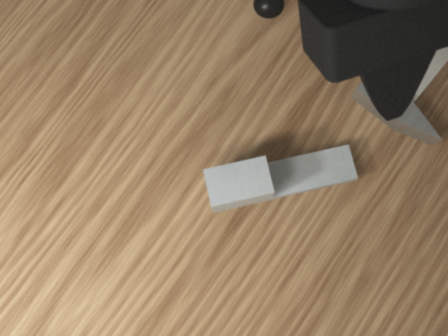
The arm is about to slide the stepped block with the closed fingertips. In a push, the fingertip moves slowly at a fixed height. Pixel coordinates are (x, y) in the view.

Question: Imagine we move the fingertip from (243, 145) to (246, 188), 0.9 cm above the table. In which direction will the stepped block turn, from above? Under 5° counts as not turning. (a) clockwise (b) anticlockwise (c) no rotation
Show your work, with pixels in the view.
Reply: In the view, it goes mostly down.
The center of mass is at (260, 181).
The push's line passes left of the center of mass.
Pushing down, left of the center of mass, turns it counterclockwise.
Answer: b
